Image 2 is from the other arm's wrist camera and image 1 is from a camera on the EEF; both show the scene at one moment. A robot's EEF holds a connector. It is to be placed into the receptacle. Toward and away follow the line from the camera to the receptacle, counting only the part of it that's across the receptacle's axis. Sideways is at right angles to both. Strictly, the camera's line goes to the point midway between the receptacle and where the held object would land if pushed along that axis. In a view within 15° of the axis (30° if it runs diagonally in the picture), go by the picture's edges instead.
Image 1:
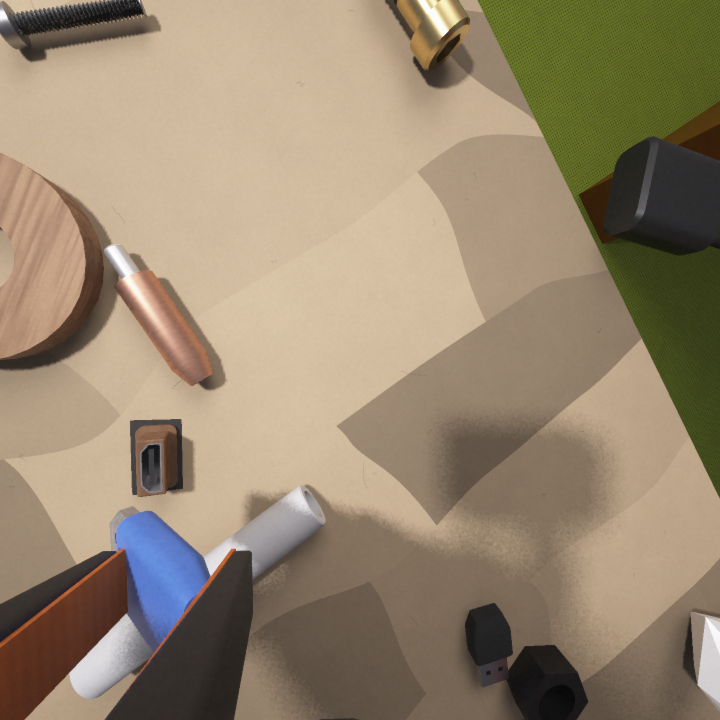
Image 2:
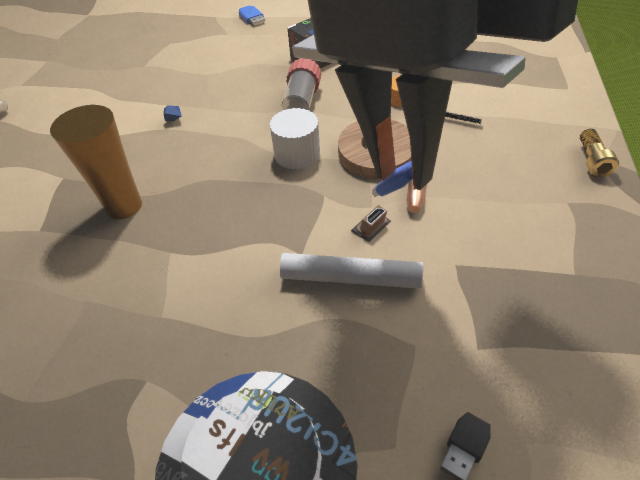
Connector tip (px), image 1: (122, 539)
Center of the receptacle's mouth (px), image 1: (151, 468)
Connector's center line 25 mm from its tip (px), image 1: (172, 597)
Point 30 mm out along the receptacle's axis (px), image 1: (126, 514)
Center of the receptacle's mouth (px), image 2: (375, 215)
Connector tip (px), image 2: (379, 187)
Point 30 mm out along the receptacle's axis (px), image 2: (384, 185)
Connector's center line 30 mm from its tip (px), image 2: (408, 173)
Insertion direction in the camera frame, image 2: [-0.09, 0.54, 0.84]
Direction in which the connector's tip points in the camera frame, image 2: [-0.40, 0.15, 0.90]
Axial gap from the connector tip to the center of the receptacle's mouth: 32.0 mm
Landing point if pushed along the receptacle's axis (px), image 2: (370, 218)
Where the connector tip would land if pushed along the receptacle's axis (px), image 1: (150, 483)
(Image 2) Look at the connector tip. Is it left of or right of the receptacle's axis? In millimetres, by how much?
Left, 2.3 mm
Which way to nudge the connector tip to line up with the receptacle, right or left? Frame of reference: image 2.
Right
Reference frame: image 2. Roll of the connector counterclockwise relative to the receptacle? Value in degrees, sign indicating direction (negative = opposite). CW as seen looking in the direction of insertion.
1
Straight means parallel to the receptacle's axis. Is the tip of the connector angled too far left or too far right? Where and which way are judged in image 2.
Too far left
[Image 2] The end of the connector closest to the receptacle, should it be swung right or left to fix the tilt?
It should be swung right.
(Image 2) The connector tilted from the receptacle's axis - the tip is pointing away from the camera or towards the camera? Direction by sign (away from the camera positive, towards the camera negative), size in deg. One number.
16
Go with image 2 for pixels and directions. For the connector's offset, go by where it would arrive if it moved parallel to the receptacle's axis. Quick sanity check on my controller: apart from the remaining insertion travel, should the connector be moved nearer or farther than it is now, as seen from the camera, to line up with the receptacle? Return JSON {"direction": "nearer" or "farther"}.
{"direction": "farther"}
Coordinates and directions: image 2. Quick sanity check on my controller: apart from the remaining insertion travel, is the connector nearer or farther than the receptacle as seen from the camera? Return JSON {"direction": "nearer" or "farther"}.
{"direction": "nearer"}
